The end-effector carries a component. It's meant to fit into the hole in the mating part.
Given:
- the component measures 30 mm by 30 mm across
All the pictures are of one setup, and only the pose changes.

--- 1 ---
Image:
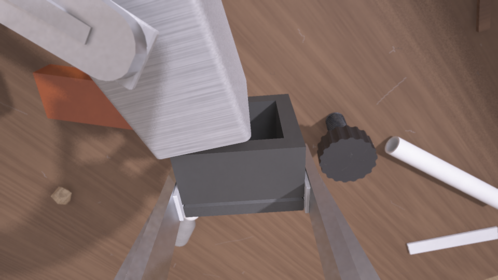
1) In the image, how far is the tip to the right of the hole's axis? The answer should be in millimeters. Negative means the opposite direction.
-12

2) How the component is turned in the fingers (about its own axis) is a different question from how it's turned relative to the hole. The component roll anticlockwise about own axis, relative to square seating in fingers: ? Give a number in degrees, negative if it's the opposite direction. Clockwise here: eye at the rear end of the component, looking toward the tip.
6

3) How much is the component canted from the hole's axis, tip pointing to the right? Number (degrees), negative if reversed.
12

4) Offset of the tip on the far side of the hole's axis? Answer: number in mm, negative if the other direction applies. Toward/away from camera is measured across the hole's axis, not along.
-11

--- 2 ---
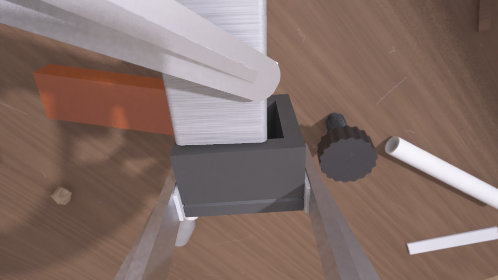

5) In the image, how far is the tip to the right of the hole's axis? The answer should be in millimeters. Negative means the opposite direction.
-5

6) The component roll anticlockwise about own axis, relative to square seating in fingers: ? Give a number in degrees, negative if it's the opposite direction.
-29

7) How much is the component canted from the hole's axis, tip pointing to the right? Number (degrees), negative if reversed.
-2

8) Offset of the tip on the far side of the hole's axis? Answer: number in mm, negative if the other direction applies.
-3

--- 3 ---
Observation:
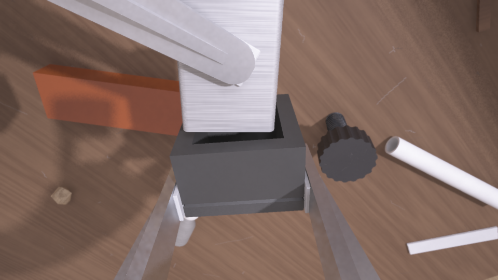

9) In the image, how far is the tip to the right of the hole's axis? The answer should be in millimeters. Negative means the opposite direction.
-3

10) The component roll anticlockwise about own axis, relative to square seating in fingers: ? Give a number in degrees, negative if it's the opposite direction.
0

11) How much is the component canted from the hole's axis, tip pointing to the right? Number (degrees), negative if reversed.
-6

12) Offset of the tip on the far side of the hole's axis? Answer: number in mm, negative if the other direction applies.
-1

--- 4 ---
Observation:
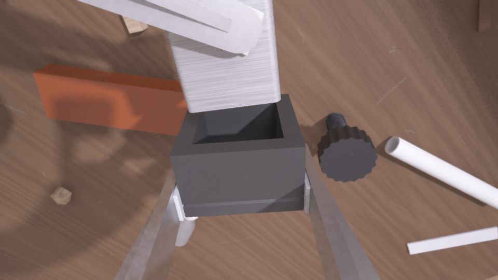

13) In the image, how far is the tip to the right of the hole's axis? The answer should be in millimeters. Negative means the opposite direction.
0

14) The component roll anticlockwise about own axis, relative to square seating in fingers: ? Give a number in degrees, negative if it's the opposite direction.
-11

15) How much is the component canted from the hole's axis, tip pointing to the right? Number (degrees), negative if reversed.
4

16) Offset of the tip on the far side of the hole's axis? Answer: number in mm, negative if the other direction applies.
0

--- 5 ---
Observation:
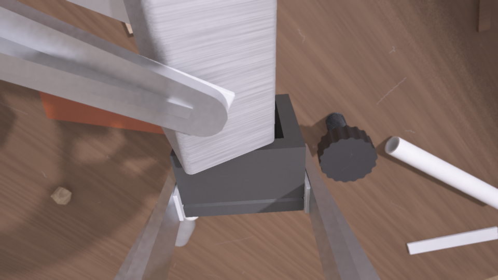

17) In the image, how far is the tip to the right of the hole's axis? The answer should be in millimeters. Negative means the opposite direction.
-9

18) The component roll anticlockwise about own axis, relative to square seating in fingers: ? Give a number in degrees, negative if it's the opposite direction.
28

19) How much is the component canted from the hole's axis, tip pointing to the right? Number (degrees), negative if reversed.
-1

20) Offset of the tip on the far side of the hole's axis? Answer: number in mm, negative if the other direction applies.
-12

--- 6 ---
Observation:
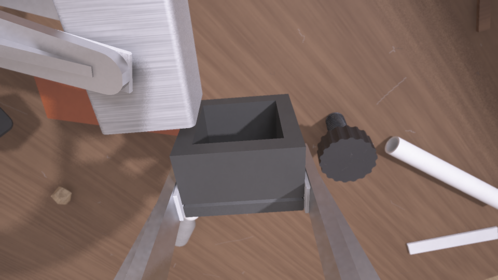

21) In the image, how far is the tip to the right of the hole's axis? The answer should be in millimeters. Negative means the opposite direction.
-28

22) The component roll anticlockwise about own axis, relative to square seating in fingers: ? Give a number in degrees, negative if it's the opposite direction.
15

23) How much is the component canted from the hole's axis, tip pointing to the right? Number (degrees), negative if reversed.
-1

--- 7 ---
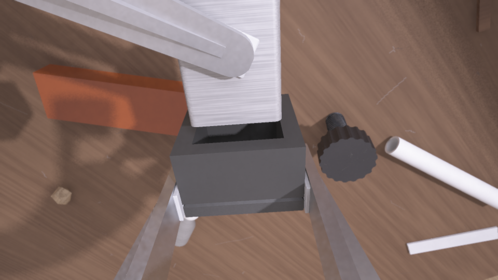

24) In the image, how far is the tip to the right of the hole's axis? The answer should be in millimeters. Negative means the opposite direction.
0

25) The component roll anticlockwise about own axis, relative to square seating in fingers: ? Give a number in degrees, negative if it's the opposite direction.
0

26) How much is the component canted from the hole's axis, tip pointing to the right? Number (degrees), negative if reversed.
0

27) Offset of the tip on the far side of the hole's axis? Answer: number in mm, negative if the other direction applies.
0

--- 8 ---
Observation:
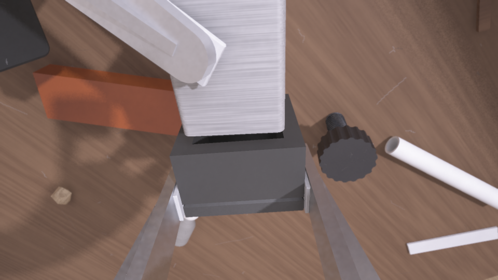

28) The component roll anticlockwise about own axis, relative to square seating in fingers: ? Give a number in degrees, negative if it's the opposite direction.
22

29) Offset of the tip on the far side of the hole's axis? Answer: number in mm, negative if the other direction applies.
-10
